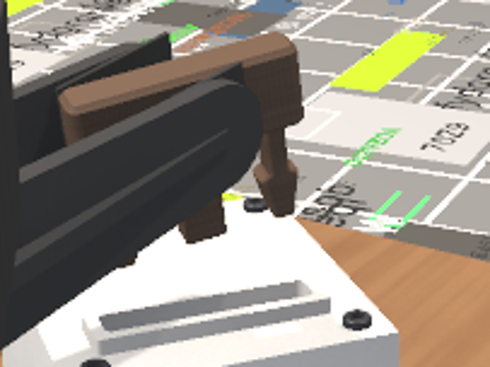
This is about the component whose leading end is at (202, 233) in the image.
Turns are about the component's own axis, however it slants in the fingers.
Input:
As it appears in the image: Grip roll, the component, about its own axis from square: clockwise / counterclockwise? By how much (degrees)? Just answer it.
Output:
clockwise, 23°
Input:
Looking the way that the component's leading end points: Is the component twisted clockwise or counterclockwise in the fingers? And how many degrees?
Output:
clockwise, 23°
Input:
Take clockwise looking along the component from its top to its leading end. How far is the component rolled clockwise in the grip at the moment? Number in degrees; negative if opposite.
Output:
23
